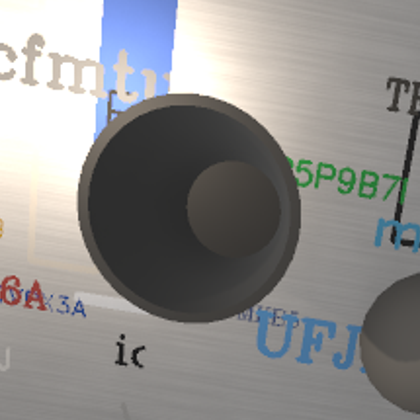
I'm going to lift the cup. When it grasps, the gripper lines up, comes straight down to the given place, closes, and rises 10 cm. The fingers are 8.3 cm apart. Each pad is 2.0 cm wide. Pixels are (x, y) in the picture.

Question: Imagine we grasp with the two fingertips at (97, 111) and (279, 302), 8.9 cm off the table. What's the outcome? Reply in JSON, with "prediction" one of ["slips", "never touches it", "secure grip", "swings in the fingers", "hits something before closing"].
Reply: {"prediction": "secure grip"}
